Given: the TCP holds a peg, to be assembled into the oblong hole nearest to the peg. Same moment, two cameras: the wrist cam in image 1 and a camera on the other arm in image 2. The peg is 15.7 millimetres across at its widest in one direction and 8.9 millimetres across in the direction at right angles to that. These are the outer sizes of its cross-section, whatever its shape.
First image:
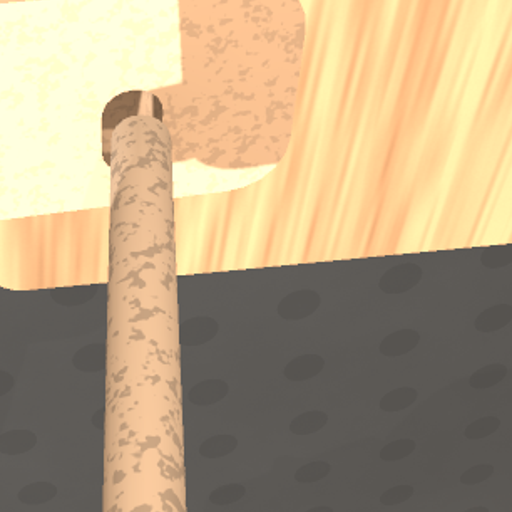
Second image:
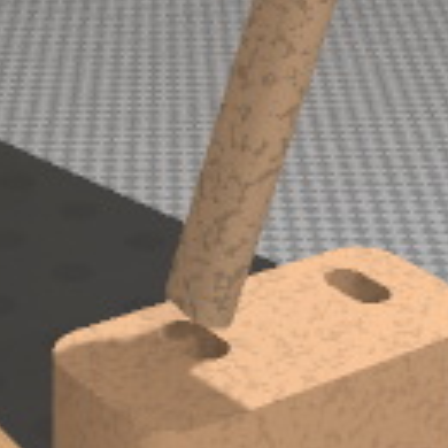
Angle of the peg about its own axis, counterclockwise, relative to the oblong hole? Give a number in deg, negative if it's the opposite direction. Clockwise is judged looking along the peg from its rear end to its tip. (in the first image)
1
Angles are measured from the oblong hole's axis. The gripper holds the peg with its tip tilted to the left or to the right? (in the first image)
The tip is tilted to the right.
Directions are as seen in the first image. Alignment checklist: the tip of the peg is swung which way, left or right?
right
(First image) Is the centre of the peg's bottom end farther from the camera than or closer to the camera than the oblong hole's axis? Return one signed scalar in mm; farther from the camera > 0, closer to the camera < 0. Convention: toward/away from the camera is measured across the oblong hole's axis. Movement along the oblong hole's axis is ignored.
-1
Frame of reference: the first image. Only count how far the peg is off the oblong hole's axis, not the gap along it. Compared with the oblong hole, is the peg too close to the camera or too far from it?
Too close
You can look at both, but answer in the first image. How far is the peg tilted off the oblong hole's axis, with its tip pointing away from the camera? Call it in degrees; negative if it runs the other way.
10
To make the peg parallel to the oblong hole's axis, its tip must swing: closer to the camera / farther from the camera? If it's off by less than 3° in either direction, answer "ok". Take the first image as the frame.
closer
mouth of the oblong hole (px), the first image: (132, 132)
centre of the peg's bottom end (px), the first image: (141, 159)
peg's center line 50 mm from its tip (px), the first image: (143, 394)
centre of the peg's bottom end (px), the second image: (198, 307)
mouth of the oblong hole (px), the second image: (194, 340)
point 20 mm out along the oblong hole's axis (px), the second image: (197, 244)
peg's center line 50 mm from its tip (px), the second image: (274, 61)
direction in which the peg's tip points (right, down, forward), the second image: [-0.27, 0.87, 0.42]
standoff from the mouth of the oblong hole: 7 mm
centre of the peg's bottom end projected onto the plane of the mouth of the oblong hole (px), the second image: (196, 341)
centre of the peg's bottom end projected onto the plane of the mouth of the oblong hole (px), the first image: (131, 128)
